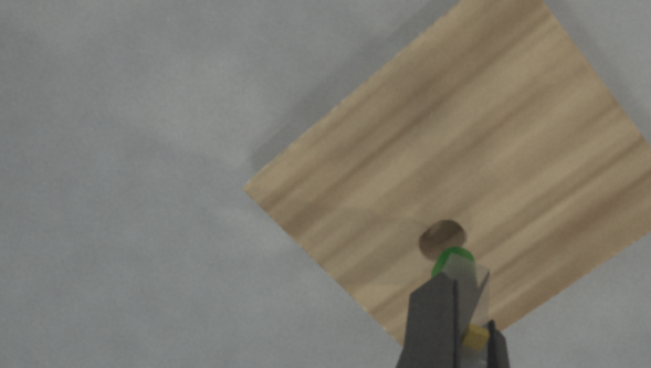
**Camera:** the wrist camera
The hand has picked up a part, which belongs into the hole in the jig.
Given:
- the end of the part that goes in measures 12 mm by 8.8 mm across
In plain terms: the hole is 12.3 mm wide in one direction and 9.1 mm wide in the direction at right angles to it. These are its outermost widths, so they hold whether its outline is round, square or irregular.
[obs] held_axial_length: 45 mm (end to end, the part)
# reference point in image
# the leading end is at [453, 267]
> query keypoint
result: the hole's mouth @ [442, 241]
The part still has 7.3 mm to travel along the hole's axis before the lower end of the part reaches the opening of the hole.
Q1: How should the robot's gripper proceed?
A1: Twist the part 25 degrees clockwise, as seen from its rear end. Move the part 3 mm left and 3 mm towards the camera. Then slide it straight in.
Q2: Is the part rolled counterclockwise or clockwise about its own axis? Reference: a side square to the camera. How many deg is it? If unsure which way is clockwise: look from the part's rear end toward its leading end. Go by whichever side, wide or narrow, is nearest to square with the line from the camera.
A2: 28 degrees clockwise
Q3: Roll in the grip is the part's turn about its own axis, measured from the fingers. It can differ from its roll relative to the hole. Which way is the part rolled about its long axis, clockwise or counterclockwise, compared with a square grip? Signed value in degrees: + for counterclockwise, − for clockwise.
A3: 25
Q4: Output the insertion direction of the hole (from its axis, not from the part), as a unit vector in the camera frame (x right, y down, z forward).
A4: [0.01, -0.33, 0.94]
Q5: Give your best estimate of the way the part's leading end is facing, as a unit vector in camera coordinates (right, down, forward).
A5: [0.00, -0.34, 0.94]
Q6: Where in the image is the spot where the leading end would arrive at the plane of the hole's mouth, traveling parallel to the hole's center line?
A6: [452, 252]
